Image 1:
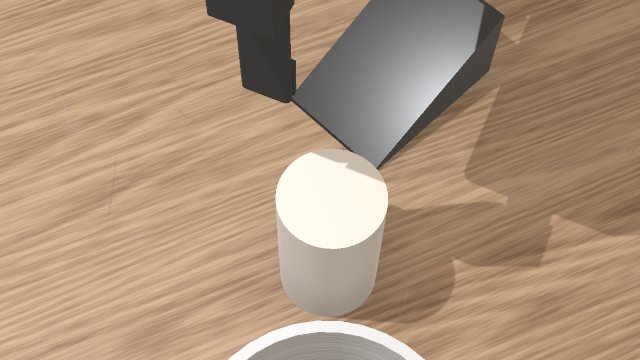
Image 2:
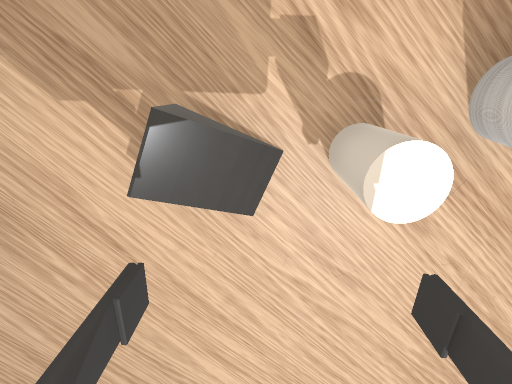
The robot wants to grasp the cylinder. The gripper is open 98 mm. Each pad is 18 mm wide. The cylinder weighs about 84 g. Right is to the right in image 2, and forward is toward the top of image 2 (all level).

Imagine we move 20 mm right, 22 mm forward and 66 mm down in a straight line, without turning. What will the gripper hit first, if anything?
The cylinder
